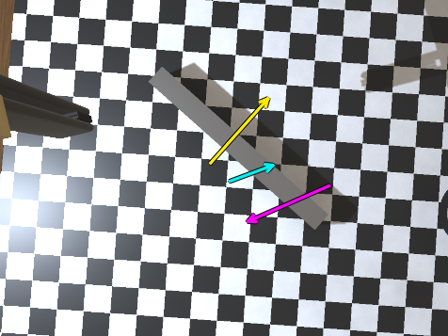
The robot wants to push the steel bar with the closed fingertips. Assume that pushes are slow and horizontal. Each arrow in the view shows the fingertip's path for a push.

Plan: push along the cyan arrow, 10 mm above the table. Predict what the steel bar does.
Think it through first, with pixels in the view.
The push goes from [229, 181] to [273, 165].
In the view, it goes mostly right.
The center of mass is at [238, 148].
The push's line passes below the center of mass.
Pushing right, below the center of mass, turns it counterclockwise.
Answer: It slides, and turns counterclockwise by about 15° (seen from above).
